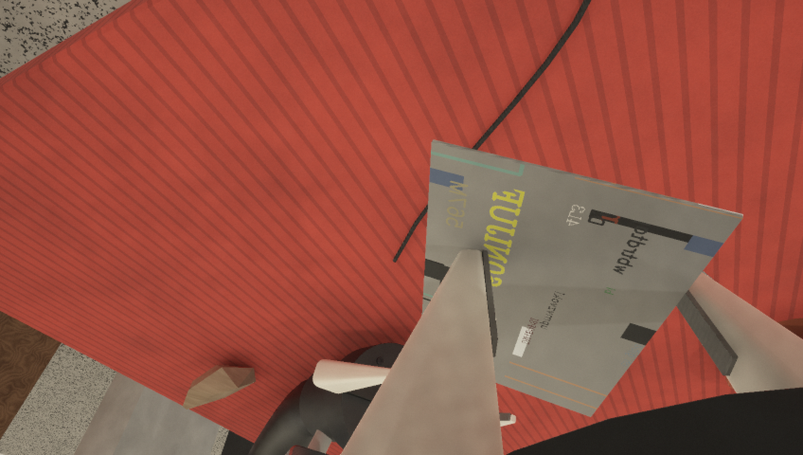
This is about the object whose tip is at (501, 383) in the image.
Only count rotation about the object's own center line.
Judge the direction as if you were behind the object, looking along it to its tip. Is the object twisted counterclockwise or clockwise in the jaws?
clockwise
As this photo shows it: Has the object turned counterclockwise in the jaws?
no
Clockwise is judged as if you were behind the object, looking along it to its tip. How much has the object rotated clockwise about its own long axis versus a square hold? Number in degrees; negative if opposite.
16.0
